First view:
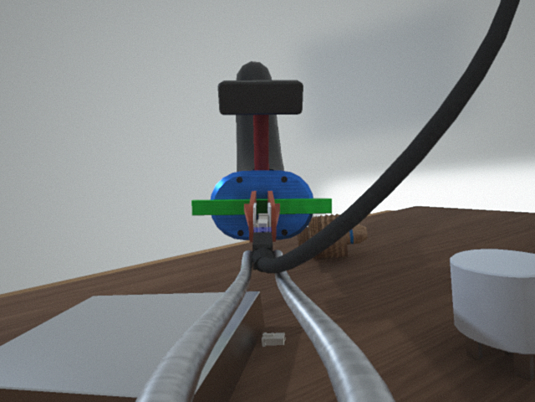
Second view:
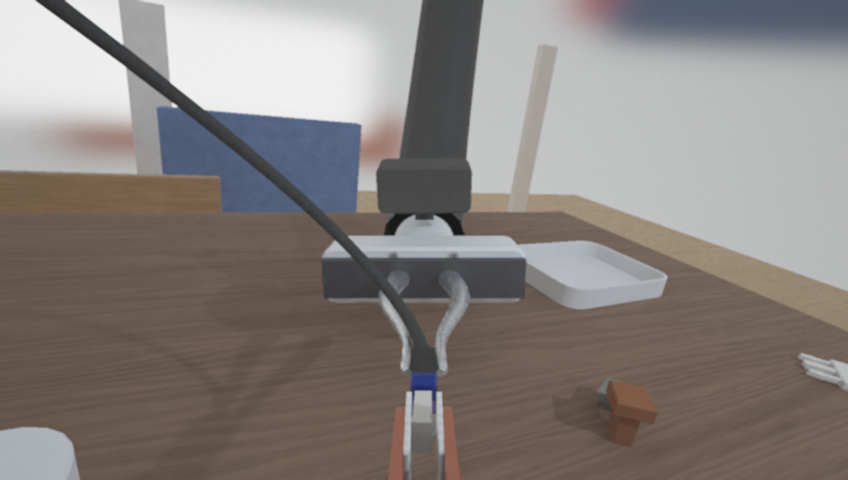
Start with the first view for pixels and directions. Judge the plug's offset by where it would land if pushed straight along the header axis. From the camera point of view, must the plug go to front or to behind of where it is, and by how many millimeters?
To behind, 2.6 mm
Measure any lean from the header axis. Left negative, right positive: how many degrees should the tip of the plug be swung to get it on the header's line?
2°
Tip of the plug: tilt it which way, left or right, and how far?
2° to the right
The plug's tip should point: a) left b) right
b
